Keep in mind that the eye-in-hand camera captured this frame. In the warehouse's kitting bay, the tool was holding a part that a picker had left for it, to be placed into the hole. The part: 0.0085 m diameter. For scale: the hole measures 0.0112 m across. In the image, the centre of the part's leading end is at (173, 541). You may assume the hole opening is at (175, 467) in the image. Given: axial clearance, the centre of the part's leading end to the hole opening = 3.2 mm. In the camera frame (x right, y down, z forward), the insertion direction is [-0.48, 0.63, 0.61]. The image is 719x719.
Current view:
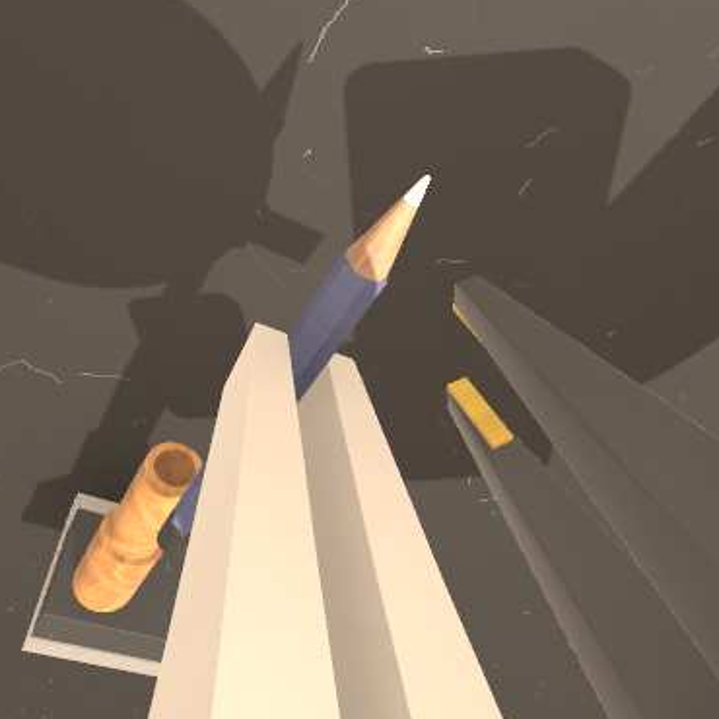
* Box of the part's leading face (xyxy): [159, 528, 186, 554]
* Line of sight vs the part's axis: 31.1°
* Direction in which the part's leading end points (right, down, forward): [-0.48, 0.63, 0.61]
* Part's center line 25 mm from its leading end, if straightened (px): (210, 488)
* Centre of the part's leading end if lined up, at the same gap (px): (179, 461)
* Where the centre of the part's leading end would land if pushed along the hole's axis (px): (169, 547)
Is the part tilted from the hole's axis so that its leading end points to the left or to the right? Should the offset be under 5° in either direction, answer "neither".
neither
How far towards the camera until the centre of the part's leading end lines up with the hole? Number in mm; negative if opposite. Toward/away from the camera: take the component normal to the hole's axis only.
-20
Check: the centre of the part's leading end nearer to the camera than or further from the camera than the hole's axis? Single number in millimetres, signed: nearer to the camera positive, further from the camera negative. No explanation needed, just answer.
20
